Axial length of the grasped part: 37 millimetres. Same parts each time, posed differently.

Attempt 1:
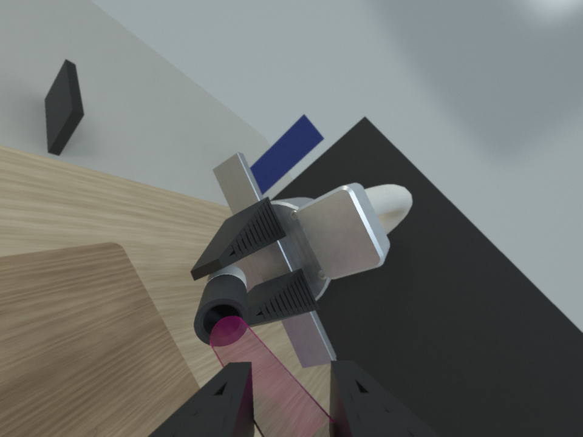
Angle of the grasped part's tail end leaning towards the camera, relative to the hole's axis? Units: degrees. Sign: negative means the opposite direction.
4.5
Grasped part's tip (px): (226,332)

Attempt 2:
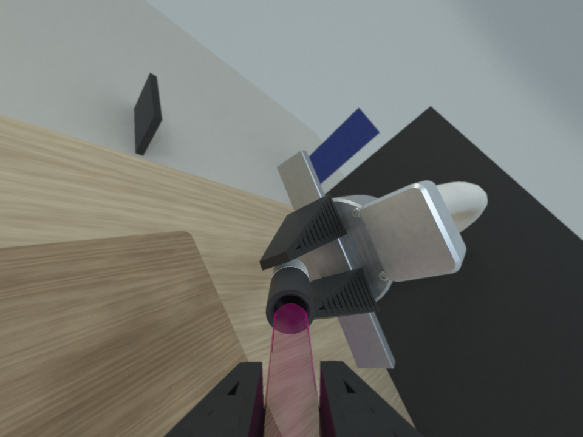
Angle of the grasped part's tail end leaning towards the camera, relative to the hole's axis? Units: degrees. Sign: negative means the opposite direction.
0.0
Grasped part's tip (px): (290,317)

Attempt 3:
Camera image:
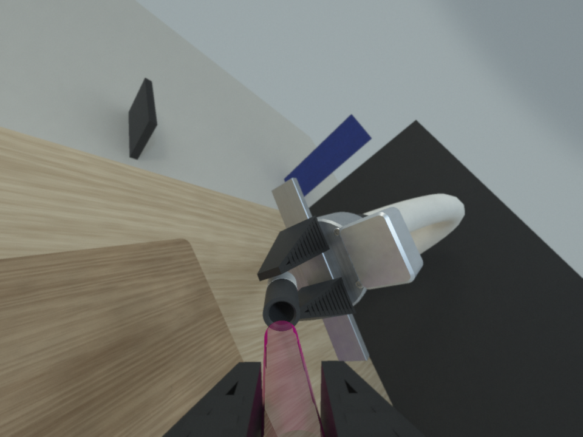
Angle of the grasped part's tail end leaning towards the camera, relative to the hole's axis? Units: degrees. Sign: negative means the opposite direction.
10.8
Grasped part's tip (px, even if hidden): (280,336)

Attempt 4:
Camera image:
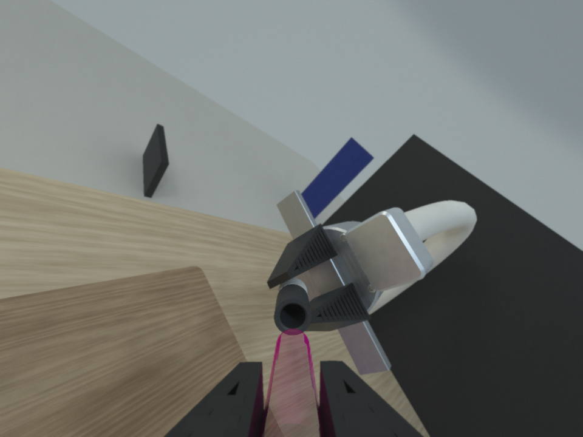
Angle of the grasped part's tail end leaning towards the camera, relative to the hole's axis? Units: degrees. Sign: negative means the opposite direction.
9.5
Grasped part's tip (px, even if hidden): (292,344)

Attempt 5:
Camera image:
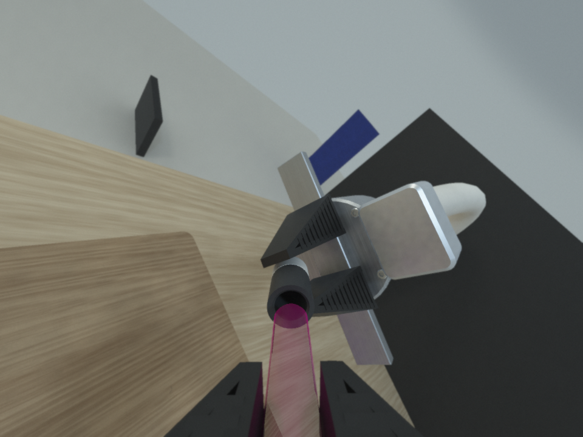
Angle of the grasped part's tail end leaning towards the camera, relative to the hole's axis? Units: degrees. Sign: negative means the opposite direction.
0.0
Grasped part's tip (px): (290,317)

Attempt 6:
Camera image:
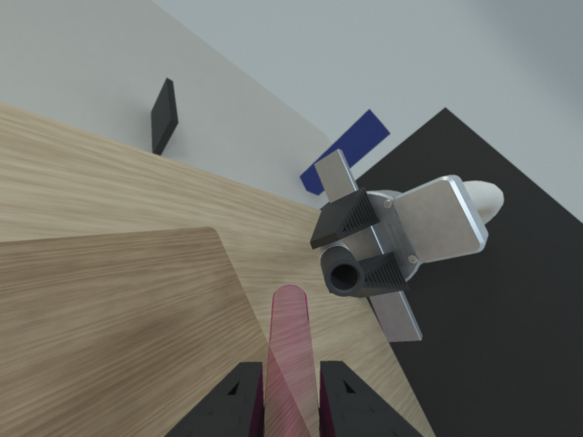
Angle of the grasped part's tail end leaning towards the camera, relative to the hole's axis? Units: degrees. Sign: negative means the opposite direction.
-14.3
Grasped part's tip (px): (289,296)

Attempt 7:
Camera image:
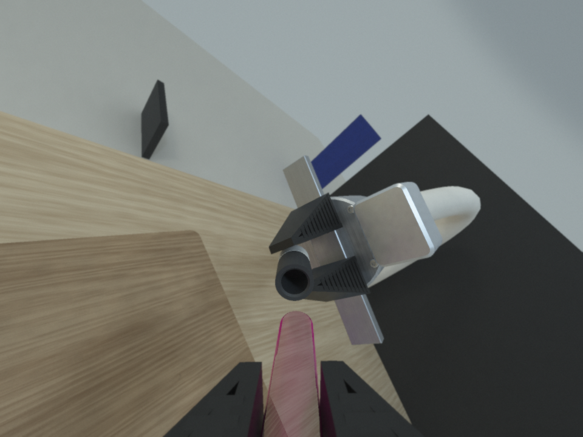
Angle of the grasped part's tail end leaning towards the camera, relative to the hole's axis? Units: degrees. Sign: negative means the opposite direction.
4.0
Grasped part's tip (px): (296,325)

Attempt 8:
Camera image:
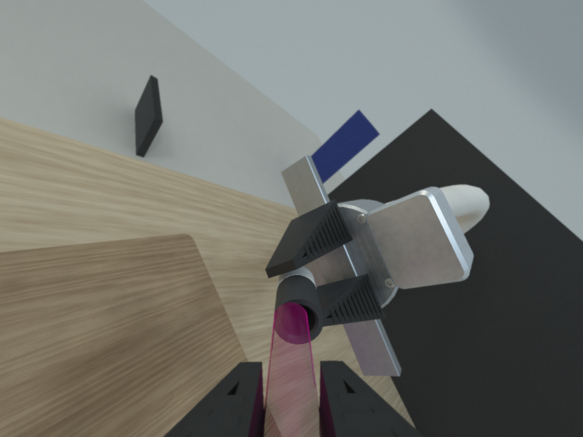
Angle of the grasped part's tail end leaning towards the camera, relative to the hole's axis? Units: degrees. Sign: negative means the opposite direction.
-1.0
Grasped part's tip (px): (290,316)
